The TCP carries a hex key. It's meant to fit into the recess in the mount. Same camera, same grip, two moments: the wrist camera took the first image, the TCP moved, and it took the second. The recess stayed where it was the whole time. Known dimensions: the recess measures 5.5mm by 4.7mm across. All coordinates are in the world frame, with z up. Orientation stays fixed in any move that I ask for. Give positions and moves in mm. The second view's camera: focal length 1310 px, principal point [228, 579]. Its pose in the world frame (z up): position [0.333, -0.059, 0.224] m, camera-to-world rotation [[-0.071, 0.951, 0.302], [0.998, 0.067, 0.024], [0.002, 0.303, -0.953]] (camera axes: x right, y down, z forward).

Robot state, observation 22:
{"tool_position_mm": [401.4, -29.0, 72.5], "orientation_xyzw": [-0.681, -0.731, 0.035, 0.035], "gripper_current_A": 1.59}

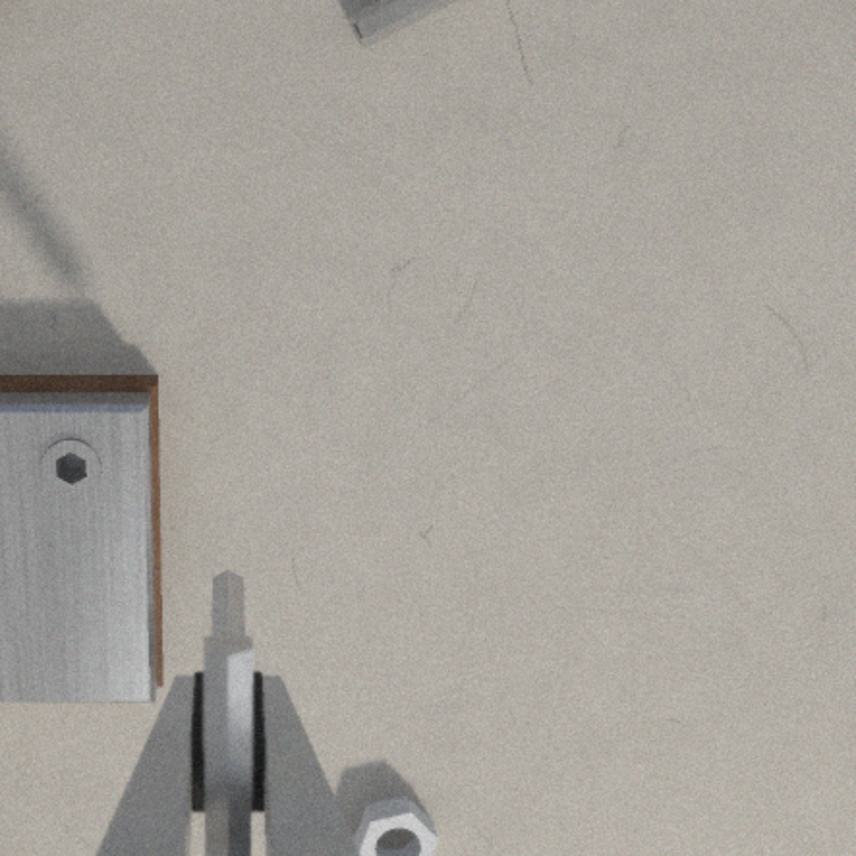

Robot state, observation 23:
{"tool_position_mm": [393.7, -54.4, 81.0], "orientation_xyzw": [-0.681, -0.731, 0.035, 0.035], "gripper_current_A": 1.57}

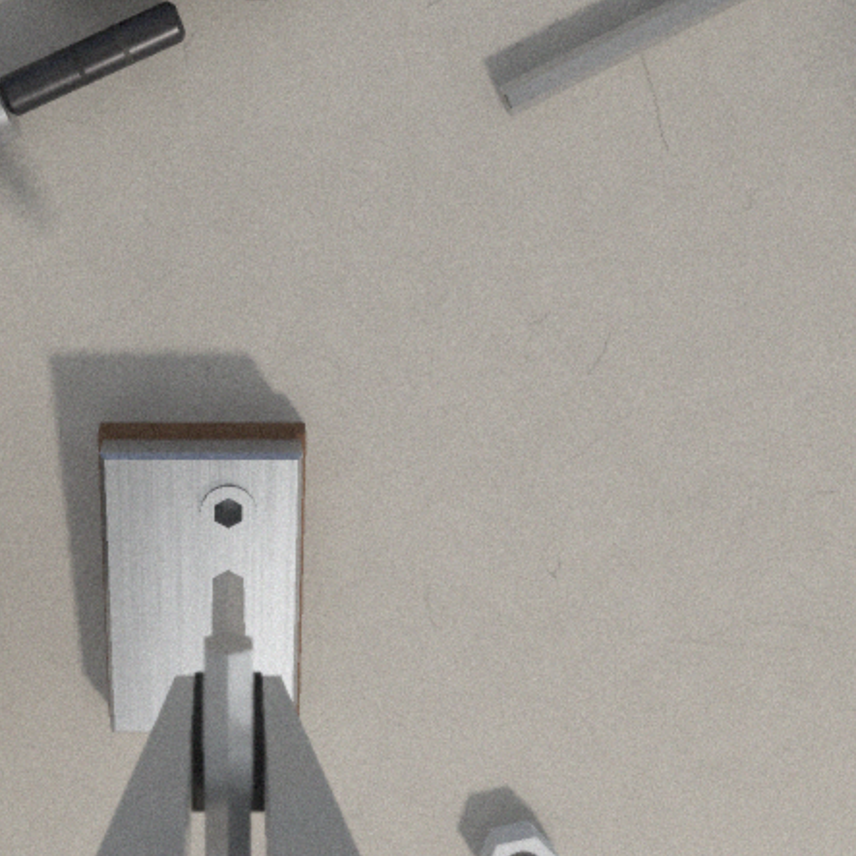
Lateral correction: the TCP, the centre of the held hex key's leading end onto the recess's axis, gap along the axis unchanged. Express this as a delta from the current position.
[0.0, 0.1, 0.0]
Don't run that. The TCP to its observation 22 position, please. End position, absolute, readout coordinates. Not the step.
[401.4, -29.0, 72.5]
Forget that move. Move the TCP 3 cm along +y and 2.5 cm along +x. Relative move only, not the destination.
[25.0, 30.0, 0.0]
